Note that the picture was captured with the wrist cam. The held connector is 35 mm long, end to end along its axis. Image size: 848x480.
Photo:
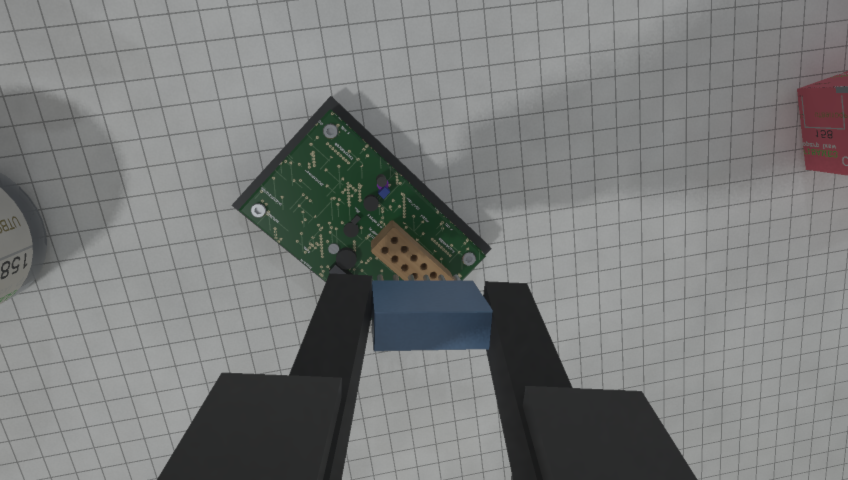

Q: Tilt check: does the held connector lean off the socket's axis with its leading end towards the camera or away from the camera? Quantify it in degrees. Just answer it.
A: 0°
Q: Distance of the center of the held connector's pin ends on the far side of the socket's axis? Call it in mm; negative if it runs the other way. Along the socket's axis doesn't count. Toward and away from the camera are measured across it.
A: -1.2
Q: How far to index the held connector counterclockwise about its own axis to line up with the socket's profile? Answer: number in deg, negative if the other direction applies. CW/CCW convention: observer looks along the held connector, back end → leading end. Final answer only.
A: -41
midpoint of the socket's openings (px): [414, 267]
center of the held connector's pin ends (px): [417, 284]
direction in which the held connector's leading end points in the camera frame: [-0.13, -0.24, 0.96]
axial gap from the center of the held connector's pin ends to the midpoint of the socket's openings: 20.5 mm
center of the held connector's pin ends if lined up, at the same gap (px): [420, 286]
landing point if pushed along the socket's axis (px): [411, 265]
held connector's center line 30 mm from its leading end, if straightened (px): [430, 322]
